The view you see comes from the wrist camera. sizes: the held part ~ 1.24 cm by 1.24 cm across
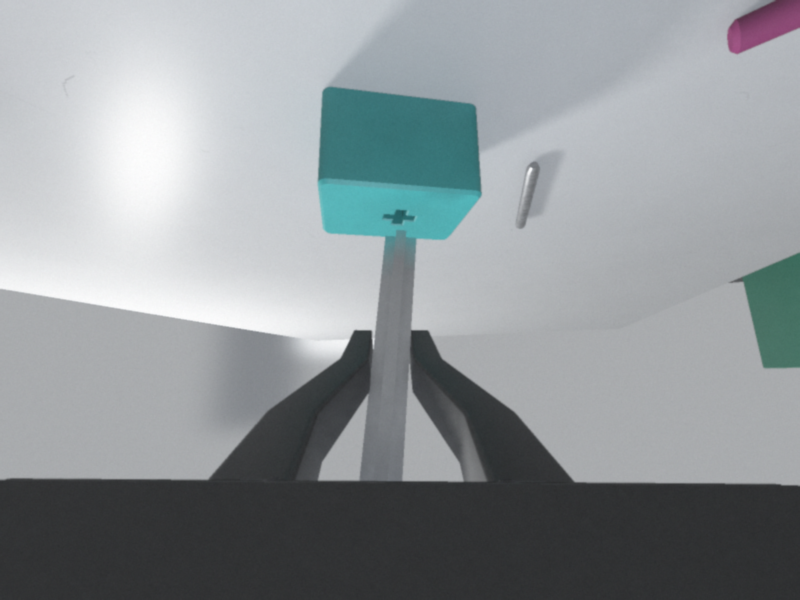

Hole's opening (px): x=399, y=218
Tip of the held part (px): x=400, y=239
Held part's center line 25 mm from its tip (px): x=396, y=295
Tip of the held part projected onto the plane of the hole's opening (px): x=400, y=215
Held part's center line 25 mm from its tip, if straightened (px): x=401, y=300
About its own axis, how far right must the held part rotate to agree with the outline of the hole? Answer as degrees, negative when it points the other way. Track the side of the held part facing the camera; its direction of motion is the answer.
9
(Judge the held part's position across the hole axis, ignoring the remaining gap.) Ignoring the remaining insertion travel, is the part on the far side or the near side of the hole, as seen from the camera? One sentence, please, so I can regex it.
It is on the near side.
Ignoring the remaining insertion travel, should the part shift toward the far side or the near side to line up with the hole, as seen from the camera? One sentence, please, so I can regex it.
It should shift toward the far side.
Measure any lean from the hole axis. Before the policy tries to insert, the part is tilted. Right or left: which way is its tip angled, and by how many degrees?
Right, 4 degrees
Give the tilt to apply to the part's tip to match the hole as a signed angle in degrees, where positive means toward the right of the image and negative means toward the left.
-4°
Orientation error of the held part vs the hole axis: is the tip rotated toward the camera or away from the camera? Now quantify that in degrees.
12 degrees away
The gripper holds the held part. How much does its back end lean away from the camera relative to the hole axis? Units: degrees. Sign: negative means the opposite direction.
-12
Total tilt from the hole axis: 13 degrees
